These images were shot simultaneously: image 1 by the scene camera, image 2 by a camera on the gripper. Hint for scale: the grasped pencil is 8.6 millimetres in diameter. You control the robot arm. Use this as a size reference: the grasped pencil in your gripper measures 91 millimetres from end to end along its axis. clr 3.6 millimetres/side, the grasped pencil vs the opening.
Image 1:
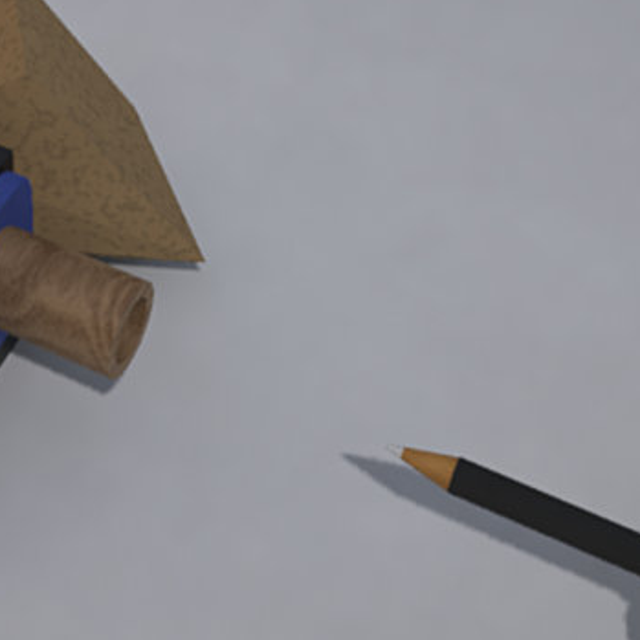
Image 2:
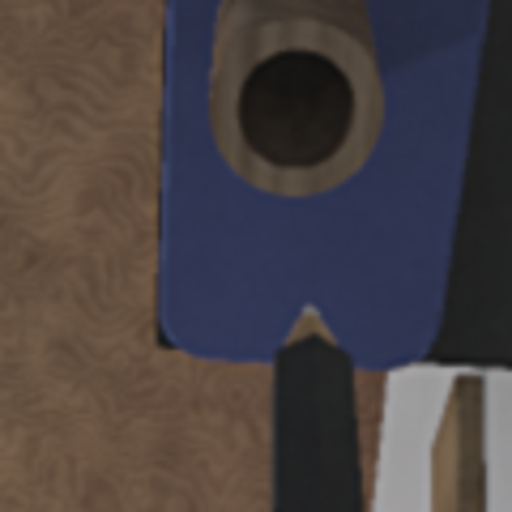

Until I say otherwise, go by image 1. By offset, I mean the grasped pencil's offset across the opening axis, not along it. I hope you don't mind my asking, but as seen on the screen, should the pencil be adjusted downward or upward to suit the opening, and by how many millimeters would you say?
Upward, 1.0 mm

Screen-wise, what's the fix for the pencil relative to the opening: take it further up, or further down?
Take it further up on the screen.

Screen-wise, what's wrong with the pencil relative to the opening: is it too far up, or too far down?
It's too far down on the screen.
